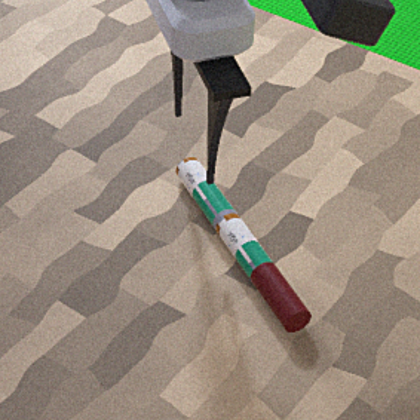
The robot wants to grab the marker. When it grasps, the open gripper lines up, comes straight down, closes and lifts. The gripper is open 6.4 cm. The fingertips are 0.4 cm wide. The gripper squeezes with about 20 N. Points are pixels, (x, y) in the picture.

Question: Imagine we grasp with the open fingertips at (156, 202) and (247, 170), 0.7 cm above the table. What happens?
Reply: It's held firmly, and lifts cleanly.
